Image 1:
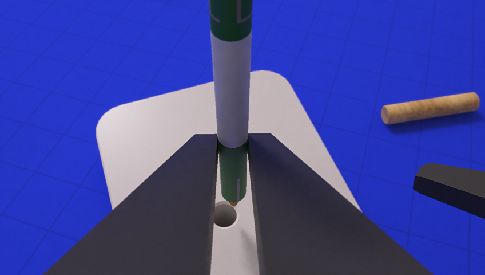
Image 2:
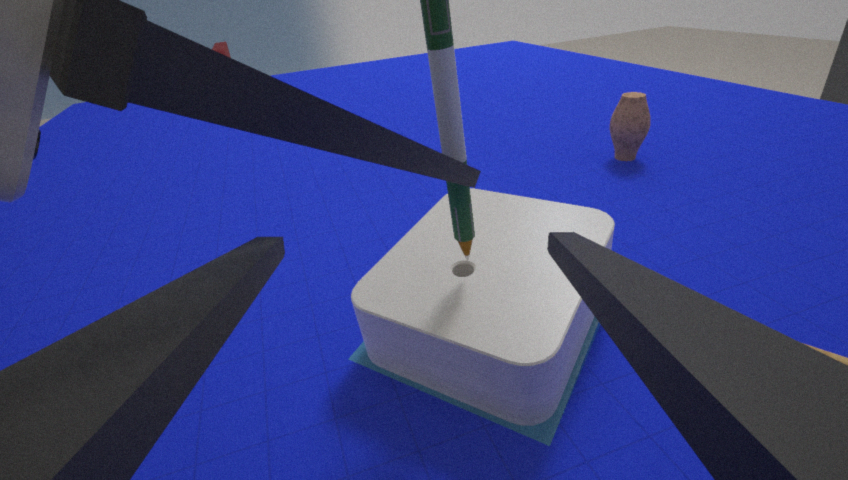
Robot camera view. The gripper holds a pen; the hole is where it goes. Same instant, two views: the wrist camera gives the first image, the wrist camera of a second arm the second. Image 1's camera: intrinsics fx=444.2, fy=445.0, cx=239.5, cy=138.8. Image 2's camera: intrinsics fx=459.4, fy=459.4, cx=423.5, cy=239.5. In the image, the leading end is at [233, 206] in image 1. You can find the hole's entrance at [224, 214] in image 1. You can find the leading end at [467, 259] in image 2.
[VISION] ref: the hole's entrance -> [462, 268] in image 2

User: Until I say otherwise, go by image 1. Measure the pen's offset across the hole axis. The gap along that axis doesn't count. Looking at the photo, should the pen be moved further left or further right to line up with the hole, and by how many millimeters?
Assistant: Further left, 3.3 mm
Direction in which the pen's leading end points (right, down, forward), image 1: [0.00, 0.56, 0.83]
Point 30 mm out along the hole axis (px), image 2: [455, 203]
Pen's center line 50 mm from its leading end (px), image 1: [232, 116]
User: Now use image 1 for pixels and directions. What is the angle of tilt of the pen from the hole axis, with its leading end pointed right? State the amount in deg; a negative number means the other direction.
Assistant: 1
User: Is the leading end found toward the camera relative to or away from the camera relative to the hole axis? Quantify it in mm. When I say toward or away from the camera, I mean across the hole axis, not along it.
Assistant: Away, 0.1 mm
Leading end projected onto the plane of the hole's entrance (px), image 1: [233, 214]
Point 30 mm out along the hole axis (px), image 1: [223, 170]
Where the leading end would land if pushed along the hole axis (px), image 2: [468, 271]
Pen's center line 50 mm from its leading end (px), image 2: [451, 137]
